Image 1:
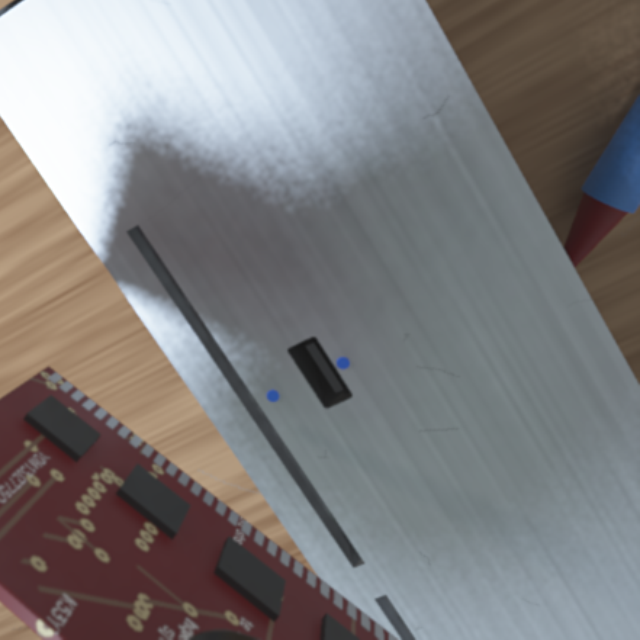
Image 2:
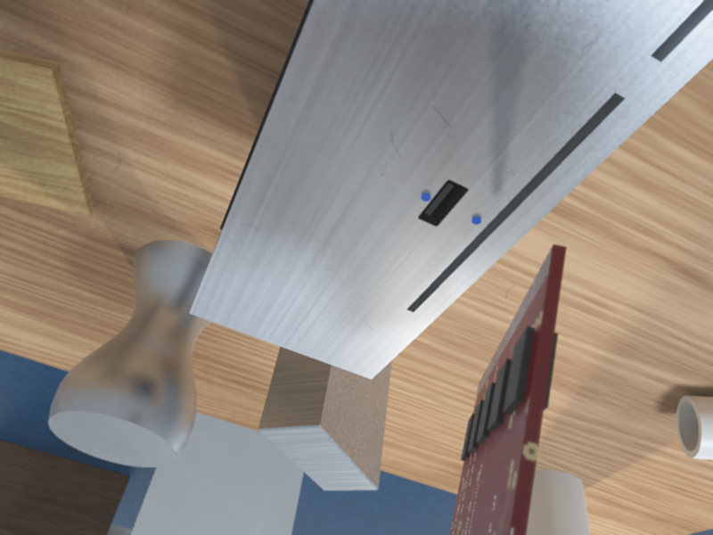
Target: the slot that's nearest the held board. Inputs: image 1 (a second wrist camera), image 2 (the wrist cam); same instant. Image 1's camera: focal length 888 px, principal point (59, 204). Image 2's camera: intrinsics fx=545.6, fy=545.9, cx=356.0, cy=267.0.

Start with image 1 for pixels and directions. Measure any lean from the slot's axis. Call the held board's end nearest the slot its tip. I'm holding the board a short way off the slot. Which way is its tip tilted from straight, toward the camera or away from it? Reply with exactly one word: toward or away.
away
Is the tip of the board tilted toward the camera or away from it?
away
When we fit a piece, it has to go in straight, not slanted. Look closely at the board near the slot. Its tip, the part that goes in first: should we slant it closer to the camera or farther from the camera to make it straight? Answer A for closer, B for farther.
A
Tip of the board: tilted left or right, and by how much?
Right by 8°
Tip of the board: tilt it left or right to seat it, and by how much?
Left by 8°
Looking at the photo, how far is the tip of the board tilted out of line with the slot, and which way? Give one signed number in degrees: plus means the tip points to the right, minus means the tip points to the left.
8°
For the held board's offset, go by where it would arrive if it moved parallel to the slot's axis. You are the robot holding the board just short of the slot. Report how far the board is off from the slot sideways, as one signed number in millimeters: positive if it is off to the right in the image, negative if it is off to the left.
-0.9 mm
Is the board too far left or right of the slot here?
left
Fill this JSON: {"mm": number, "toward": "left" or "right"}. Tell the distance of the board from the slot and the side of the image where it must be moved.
{"mm": 0.9, "toward": "right"}
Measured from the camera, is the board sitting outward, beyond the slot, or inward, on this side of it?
Outward
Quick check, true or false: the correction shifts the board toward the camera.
True
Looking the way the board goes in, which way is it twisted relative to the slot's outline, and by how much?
Counterclockwise, 26°
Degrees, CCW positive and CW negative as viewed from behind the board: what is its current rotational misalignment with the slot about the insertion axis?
26°
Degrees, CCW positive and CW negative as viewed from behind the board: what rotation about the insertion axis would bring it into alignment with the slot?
-26°
